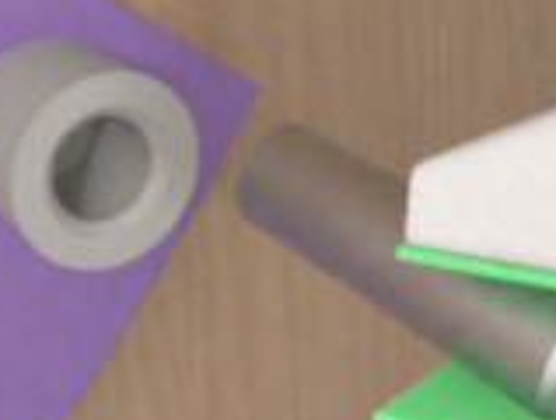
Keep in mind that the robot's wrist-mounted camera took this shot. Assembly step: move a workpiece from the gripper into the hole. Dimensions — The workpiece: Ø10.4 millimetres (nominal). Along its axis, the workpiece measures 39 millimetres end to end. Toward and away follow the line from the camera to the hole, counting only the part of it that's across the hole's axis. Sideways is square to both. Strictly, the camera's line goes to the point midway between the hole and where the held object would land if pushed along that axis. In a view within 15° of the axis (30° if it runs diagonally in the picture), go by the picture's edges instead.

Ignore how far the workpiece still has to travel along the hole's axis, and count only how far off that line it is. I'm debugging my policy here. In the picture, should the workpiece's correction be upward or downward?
Downward
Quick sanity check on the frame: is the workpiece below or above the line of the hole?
Above
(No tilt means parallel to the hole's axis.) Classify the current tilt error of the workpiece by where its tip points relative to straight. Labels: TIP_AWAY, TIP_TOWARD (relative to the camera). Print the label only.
TIP_TOWARD
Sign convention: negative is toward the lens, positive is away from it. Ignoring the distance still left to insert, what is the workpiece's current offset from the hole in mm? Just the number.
12
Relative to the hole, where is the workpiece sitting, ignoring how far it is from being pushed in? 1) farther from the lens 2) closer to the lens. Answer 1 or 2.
1
